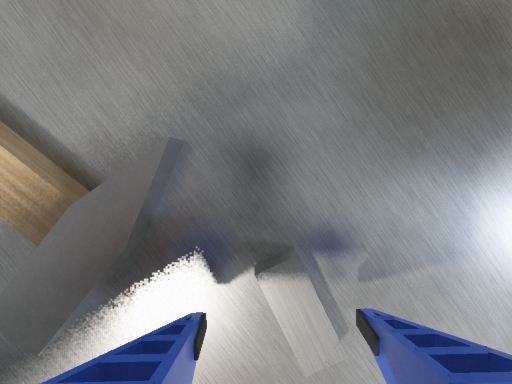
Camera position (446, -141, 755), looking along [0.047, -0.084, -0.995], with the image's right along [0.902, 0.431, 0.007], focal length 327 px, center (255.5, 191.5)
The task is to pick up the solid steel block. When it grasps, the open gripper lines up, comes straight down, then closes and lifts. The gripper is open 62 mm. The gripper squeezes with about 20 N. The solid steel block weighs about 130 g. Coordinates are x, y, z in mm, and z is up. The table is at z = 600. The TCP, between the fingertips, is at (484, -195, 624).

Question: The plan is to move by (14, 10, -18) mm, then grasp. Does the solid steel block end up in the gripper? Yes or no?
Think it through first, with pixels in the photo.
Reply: Open fingertips: (248, 295) and (379, 291)
Their height above the table: 6 mm
Way in: clear.
The fingers overlap it by 9 mm from their tips.
Width at the pads: 22 mm
Once gripped, the pads press on it about 10° from head-on.
Weight: about 130 g
Center of mass: (299, 309), 8 mm horizontally from the middle of where it's gripped
The pads can hold that.
Answer: Yes
